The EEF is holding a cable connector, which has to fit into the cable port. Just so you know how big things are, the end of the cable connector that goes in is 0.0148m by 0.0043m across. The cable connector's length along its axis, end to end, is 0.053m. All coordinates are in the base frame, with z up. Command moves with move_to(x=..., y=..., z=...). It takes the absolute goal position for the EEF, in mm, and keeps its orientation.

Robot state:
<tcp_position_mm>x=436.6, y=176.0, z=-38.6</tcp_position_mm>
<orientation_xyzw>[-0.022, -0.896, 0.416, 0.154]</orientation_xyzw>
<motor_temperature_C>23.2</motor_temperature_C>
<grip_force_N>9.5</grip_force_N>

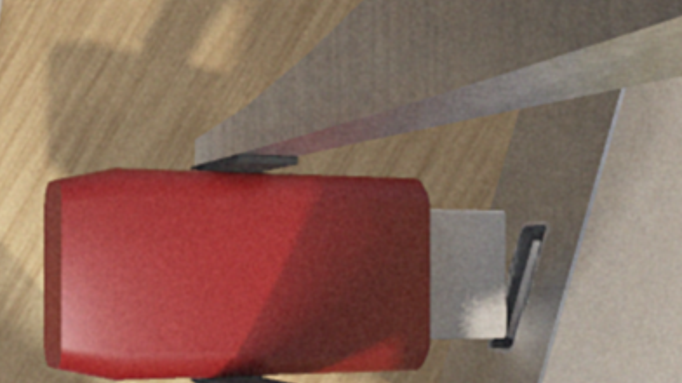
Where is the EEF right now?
x=436.6, y=176.0, z=-38.6
